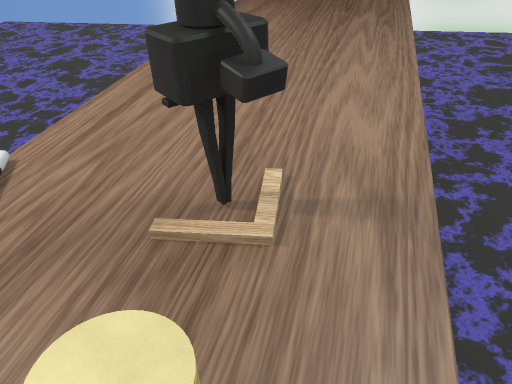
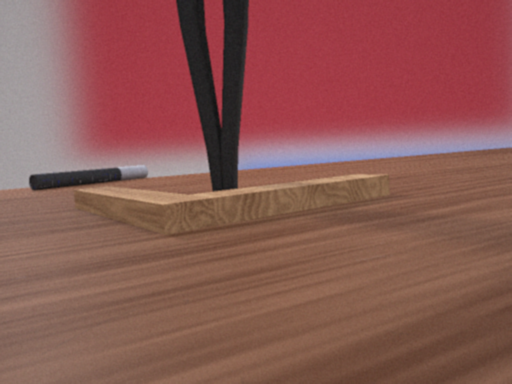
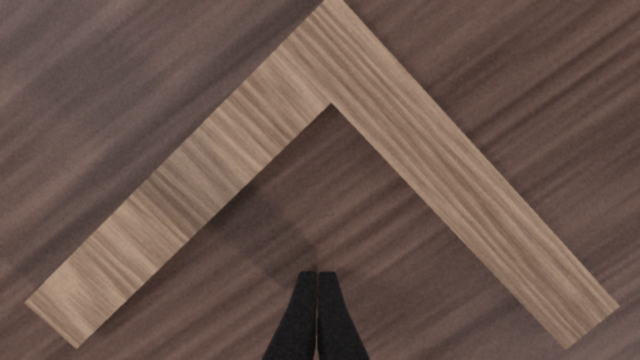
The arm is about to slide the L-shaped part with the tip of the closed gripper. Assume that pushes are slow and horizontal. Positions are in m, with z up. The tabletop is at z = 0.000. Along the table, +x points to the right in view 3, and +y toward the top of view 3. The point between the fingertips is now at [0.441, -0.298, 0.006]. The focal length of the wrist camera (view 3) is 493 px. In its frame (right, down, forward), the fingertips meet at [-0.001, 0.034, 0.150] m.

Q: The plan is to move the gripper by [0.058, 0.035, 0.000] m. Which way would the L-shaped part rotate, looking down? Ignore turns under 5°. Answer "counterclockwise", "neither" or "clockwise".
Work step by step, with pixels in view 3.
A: The push goes from [317, 292] to [514, 179].
In view 3, it goes mostly right.
The center of mass is at [324, 189].
The push's line passes below the center of mass.
Pushing right, below the center of mass, turns it counterclockwise.
Answer: counterclockwise
